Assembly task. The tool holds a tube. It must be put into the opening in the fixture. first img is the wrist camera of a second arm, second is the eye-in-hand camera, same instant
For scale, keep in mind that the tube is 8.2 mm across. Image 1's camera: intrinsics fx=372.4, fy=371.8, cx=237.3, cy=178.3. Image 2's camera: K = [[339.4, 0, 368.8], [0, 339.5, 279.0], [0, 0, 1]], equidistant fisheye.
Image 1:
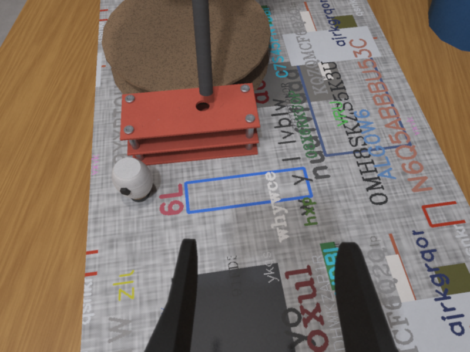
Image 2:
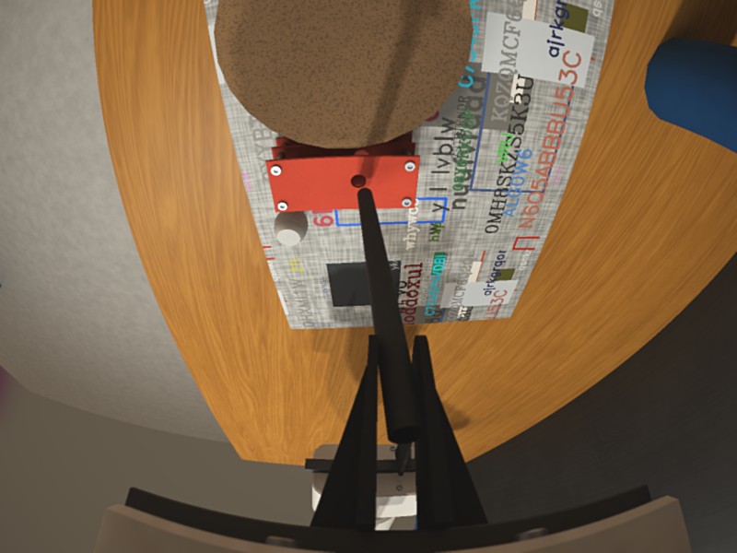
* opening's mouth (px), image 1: (202, 105)
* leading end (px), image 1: (206, 92)
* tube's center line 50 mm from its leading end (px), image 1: (200, 6)
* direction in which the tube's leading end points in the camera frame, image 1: [-0.01, 0.68, 0.73]
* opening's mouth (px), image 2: (358, 181)
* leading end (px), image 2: (364, 194)
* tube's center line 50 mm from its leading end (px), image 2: (372, 238)
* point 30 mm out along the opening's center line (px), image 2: (359, 213)
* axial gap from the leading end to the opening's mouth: 12.6 mm
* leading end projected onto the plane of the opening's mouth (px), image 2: (364, 182)
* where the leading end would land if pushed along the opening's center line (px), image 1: (207, 106)
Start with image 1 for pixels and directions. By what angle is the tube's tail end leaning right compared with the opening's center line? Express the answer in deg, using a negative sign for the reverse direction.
2
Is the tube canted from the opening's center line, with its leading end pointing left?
yes
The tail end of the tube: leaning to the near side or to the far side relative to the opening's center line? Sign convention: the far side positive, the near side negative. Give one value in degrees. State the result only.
13
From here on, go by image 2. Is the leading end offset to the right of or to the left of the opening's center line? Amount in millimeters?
right, 3.1 mm
